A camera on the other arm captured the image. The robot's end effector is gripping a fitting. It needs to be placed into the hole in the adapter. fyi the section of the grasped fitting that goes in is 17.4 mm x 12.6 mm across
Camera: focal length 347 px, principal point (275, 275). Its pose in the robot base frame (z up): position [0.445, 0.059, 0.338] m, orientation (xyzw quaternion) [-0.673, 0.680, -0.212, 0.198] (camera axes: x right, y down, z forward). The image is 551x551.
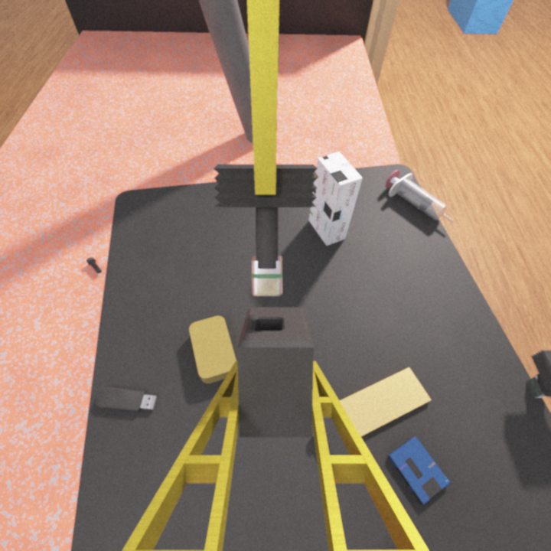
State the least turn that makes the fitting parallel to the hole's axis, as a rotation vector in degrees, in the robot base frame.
[0, 0, 0]

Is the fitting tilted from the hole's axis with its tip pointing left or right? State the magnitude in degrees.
0°

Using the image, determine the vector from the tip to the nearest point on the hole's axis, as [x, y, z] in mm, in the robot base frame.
[0.0, 0.0, 0.0]

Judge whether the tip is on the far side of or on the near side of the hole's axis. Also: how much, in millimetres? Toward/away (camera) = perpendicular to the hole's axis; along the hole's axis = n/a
0 mm

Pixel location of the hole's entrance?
(267, 323)

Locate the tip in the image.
(267, 291)

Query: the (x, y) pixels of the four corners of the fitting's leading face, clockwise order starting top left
(254, 287), (280, 287), (281, 296), (252, 296)

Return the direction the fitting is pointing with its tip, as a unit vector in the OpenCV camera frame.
[0.00, 0.98, 0.19]

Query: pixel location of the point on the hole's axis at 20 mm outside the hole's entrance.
(267, 279)

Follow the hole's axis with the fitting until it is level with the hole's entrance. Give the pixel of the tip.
(267, 323)

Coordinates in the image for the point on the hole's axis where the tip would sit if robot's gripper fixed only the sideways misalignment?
(267, 291)

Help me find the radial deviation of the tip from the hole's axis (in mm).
0 mm
